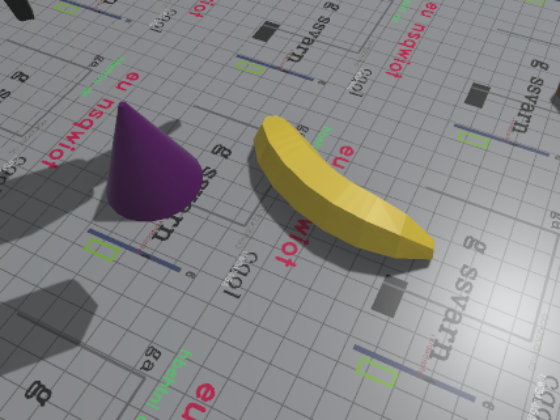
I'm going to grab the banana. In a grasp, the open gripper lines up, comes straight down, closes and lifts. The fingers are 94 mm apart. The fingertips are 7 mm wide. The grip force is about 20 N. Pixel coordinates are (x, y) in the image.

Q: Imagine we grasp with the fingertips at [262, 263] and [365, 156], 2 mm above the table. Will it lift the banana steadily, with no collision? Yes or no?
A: Yes
